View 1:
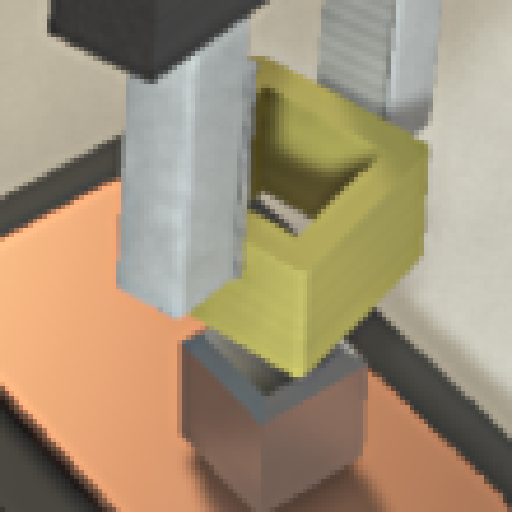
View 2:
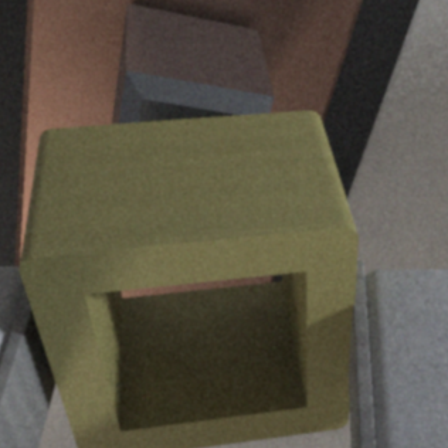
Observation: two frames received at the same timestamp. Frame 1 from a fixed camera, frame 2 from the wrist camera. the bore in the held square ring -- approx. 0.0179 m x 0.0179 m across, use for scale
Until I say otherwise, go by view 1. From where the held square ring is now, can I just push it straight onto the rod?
No. Turn the held square ring 15 degrees clockwise, as seen from its back end. Then push it straight on.
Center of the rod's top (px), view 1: (274, 342)
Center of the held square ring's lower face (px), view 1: (277, 266)
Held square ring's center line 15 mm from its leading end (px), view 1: (279, 180)
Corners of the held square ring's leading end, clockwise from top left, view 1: (126, 279), (255, 157), (427, 253), (300, 381)
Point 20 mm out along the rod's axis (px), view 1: (277, 231)
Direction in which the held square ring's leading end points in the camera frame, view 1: [0.02, 0.78, 0.62]
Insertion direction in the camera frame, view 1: [0.02, 0.78, 0.62]
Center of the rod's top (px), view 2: (190, 155)
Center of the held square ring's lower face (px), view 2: (196, 227)
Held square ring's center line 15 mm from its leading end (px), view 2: (205, 328)
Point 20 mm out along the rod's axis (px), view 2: (200, 266)
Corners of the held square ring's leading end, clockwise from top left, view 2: (36, 127), (320, 107), (318, 303), (90, 329)
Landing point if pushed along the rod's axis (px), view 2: (189, 155)
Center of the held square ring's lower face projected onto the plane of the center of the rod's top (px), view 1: (274, 341)
